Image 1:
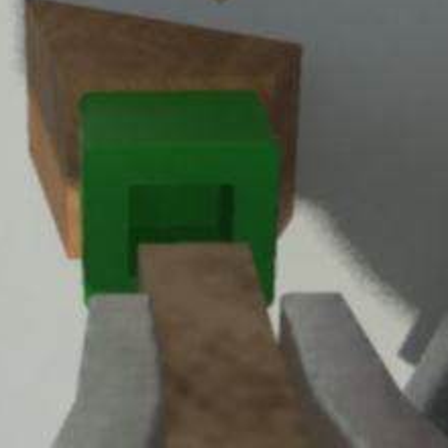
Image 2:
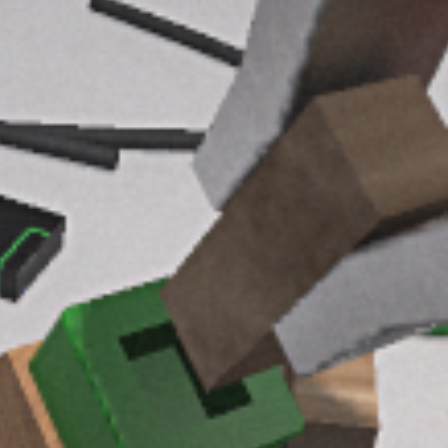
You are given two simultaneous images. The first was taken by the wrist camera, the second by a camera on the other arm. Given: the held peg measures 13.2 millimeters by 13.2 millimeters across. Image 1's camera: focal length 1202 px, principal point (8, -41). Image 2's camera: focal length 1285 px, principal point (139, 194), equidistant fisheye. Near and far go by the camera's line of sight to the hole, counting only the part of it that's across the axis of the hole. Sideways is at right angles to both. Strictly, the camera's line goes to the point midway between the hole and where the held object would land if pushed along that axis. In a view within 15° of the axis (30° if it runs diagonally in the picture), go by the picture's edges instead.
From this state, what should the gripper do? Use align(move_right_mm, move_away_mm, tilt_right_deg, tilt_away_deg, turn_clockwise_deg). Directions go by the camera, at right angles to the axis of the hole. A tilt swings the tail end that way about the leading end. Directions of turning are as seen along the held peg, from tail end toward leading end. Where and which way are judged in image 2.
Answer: align(0.1, 0.0, 0, 0, 0)
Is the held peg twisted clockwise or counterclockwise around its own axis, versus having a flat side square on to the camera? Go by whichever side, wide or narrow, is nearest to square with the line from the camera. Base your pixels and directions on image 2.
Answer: Clockwise
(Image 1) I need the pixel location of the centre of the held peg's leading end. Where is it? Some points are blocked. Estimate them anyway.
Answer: (192, 290)
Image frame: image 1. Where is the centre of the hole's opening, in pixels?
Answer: (180, 231)
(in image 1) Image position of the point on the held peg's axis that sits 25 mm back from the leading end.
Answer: (220, 430)
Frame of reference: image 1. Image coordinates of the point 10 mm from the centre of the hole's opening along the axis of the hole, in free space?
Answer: (189, 273)
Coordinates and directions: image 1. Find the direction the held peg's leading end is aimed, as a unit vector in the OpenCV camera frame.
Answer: [0.03, -0.31, 0.95]
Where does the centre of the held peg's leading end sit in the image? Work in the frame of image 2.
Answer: (227, 326)
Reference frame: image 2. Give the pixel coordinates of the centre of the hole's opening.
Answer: (186, 370)
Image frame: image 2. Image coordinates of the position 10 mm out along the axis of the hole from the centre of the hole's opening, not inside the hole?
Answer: (216, 339)
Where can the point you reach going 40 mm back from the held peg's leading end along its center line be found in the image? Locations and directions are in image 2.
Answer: (392, 150)
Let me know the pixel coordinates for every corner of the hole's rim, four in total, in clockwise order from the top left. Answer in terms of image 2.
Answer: (117, 337), (207, 308), (254, 402), (163, 436)
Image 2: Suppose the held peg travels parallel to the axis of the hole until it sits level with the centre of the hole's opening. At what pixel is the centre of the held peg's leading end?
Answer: (186, 370)
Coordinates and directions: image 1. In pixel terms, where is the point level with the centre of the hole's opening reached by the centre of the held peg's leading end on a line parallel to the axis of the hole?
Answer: (179, 231)
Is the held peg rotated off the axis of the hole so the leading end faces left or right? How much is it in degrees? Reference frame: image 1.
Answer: 0 deg
